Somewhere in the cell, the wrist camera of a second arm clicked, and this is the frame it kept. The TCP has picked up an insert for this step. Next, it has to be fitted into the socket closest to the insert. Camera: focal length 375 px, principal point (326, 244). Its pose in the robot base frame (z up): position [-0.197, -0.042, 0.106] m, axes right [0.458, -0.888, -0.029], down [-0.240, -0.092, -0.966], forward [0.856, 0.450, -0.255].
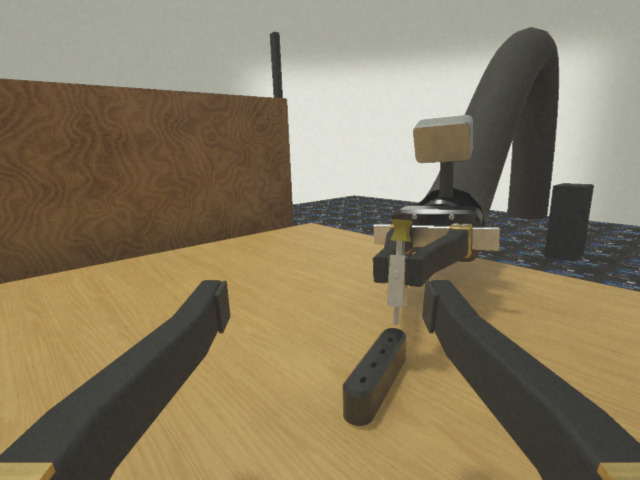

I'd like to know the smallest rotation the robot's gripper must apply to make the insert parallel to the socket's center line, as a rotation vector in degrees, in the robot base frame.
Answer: [3, -17, 0]
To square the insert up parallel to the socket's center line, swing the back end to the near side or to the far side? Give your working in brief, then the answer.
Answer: If it were straight, the insert would be seen about 63° from end-on
It's seen about 80° from end-on
Its back end leans 80 - 63 = 17° to the far side, so its tip points to the near side
So: Near side
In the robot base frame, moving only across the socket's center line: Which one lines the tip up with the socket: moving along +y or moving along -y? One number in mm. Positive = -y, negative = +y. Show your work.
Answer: Move right ≈ -3.2 mm, along [0.29, -0.96, 0.00]
Move to the far side ≈ -2.6 mm, along [0.96, 0.29, 0.00]
y: -3.2 × -0.96 + -2.6 × 0.29 = 2.3 mm
So: -2.3
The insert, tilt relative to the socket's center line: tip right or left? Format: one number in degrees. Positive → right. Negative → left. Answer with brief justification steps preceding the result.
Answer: Tip at (395, 324)
50 mm back along its center line: (400, 251)
If it were straight, that would be at (397, 254)
The difference has a component of 3.3 px right
At about 1.53 px/mm, that's 3.3 / 1.53 = 2.2 mm
Its back end leans asin(2.2 / 50) = 3° that way, so its tip points left
So: -3
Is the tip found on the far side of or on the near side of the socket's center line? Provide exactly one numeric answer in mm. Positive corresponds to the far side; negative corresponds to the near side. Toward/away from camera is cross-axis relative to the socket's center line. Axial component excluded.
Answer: 2.6
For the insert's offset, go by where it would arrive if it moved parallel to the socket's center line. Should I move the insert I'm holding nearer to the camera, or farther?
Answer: I should move it nearer.
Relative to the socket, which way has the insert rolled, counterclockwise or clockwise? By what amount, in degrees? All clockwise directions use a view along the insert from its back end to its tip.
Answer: Unclear from this view: somewhere between 29° clockwise and 24° counterclockwise. I'd look again from closer, or from another side.
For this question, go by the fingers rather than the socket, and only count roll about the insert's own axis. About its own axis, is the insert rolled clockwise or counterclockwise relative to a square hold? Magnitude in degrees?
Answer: Can't tell exactly from this view: somewhere between 13° clockwise and 40° counterclockwise. I'd look again from closer, or from another side.
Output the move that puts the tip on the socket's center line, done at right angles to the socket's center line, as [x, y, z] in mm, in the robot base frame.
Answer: [-3.4, 2.3, 0.0]
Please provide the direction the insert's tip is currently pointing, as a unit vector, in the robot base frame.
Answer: [-0.29, -0.04, -0.96]
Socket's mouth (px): (390, 339)
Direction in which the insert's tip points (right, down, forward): [-0.07, 1.00, -0.03]
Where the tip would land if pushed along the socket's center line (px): (395, 337)
